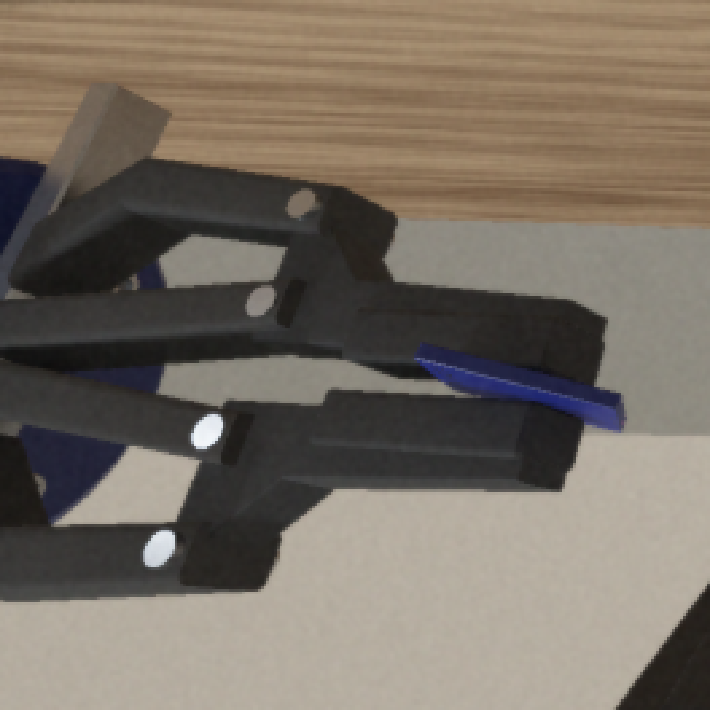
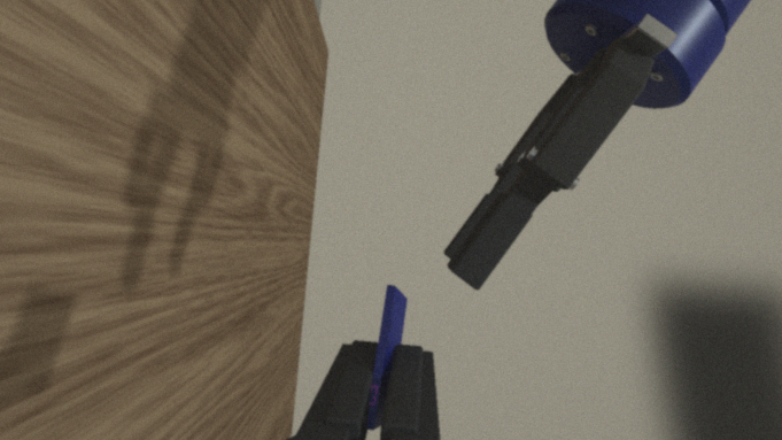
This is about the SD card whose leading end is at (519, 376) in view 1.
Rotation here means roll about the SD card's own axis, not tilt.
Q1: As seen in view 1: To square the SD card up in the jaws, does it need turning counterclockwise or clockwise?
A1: counterclockwise
